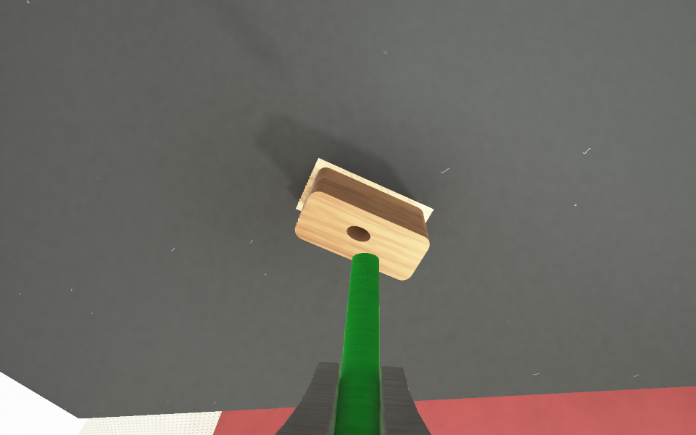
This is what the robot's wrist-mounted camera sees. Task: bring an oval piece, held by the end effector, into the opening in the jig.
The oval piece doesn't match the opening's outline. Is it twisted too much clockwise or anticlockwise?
anticlockwise

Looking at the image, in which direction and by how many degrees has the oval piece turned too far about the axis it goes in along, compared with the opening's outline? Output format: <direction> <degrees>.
counterclockwise 23

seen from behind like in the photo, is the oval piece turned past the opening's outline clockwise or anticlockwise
anticlockwise

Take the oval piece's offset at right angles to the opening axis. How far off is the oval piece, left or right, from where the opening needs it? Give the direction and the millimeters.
4.0 mm right

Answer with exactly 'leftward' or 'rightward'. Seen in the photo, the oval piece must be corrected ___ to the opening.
leftward

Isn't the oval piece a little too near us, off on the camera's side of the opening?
Yes
